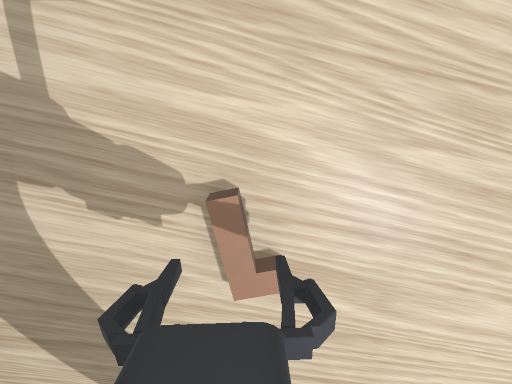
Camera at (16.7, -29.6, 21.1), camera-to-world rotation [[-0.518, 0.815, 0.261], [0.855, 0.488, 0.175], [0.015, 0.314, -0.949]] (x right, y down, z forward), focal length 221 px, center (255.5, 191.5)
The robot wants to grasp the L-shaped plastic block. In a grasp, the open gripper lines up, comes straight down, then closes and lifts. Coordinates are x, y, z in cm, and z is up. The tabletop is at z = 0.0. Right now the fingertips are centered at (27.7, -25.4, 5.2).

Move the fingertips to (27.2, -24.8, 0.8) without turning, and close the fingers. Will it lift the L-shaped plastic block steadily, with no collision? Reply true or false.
true
